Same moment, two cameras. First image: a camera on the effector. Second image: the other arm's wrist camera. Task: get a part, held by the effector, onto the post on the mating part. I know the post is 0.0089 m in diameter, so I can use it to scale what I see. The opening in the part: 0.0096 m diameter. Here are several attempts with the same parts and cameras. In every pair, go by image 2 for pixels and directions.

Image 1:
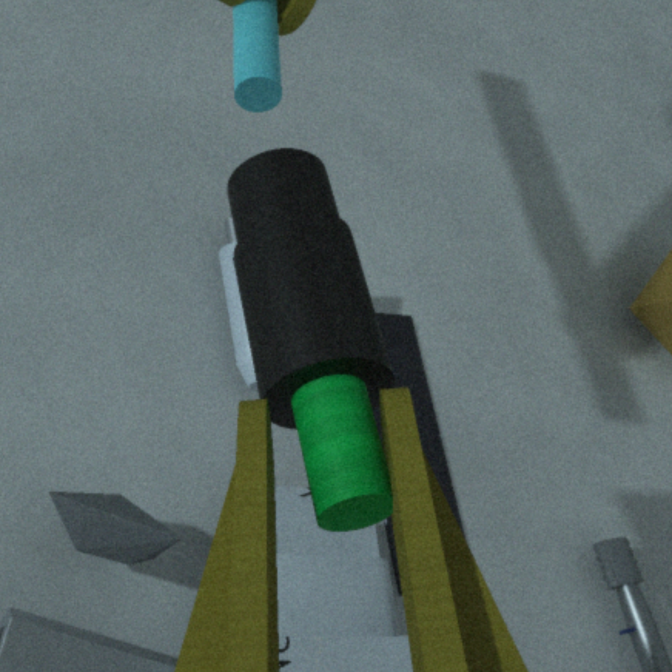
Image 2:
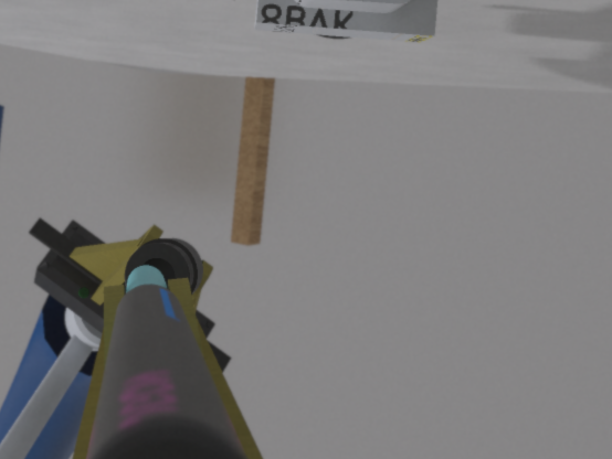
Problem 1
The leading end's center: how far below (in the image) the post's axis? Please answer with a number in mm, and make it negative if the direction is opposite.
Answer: 0.1
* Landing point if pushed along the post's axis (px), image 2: (159, 284)

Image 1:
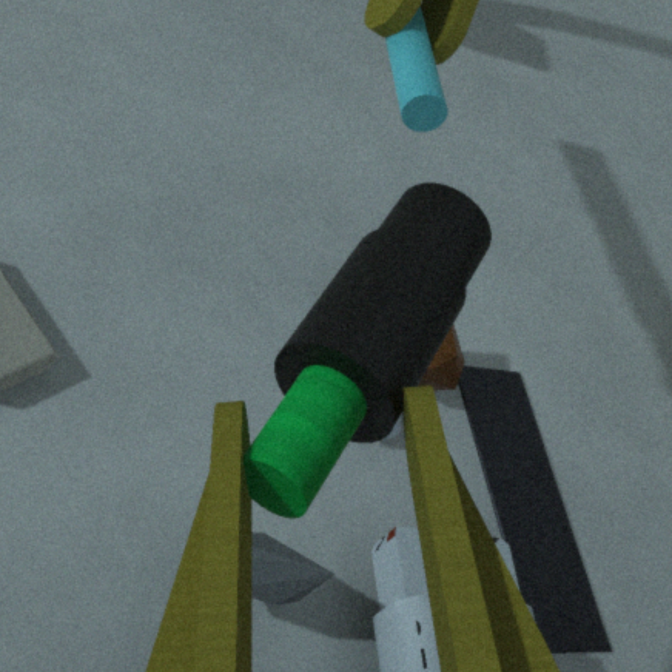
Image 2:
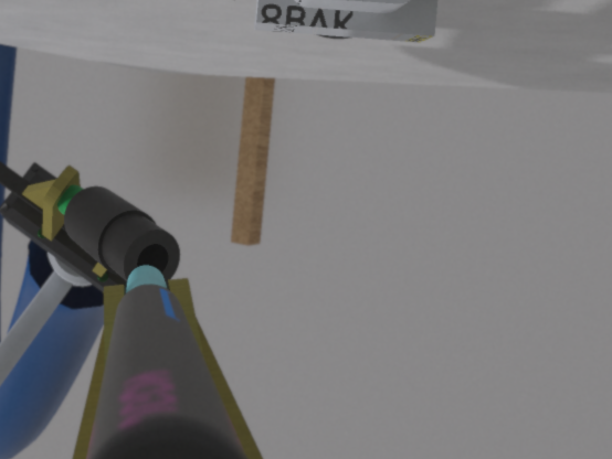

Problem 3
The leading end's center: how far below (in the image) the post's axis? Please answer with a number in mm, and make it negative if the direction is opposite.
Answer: -3.5
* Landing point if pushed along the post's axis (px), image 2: (155, 269)

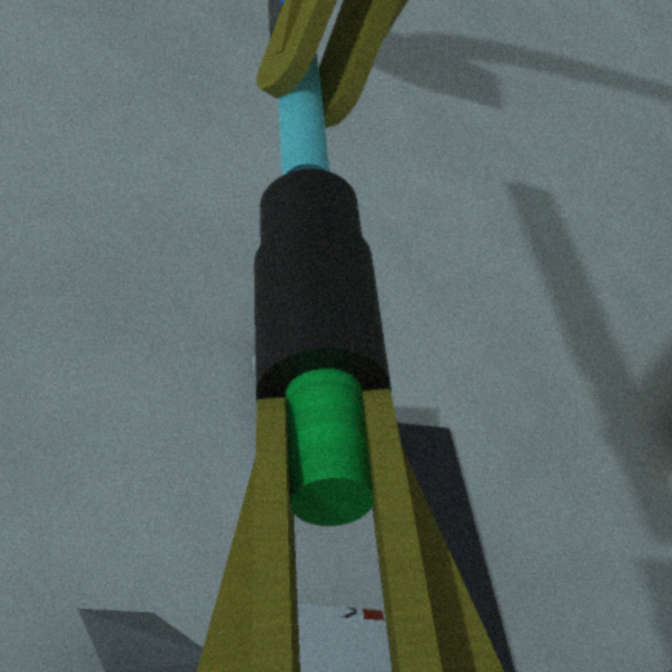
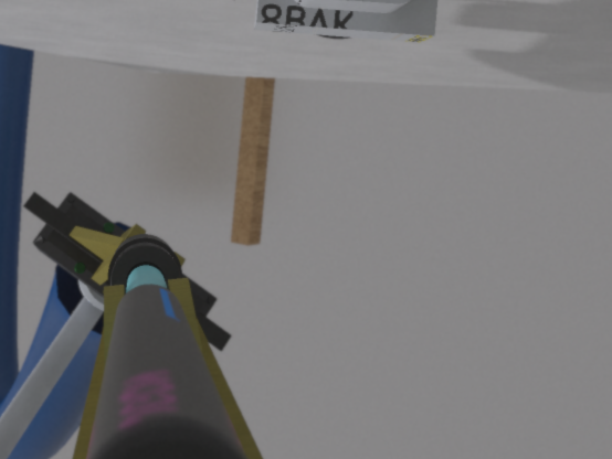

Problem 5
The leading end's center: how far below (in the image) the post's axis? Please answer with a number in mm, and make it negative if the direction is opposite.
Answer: 0.0
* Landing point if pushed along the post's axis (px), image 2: (146, 284)
